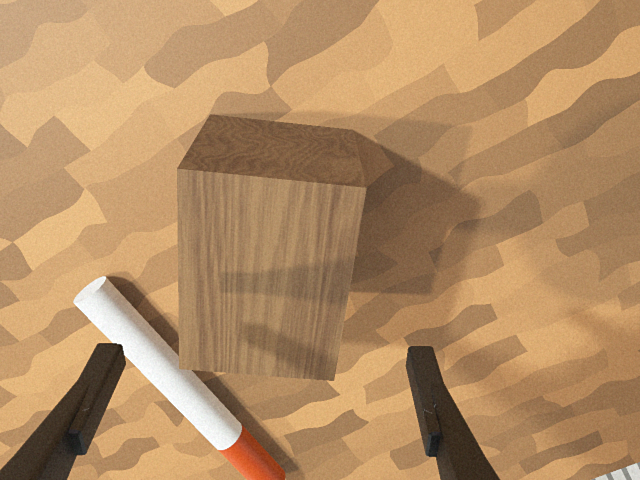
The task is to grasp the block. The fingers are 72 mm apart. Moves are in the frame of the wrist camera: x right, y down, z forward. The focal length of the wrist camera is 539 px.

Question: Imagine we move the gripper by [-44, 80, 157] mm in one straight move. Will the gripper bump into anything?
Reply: Yes

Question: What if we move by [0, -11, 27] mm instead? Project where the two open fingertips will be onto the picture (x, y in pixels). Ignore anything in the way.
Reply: [156, 297] and [392, 300]

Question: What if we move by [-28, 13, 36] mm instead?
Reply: [77, 372] and [302, 373]

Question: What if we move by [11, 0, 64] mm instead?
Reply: [216, 317] and [408, 319]

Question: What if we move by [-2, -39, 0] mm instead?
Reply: [117, 202] and [398, 206]

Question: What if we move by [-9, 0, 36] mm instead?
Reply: [136, 330] and [359, 332]

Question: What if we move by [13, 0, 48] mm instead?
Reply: [213, 324] and [421, 326]

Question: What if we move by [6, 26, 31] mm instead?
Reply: [178, 414] and [408, 415]

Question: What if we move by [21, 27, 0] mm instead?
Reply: [206, 458] and [487, 459]
